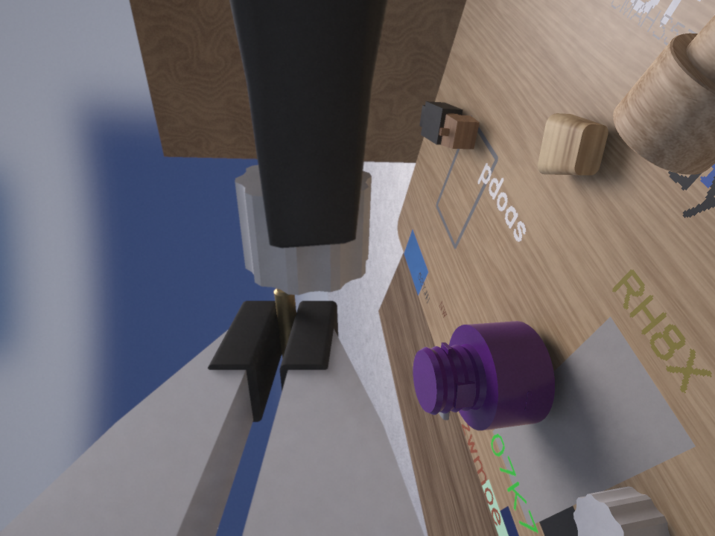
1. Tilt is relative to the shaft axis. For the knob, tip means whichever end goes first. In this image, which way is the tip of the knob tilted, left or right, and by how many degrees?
Left, 2 degrees
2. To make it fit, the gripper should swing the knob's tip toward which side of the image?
Right
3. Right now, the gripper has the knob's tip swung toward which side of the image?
Left
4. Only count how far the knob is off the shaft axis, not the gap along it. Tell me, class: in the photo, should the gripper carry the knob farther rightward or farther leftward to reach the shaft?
It should carry it farther leftward.
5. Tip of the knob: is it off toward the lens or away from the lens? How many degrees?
Away from the lens, 3°
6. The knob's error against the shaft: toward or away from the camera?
Toward
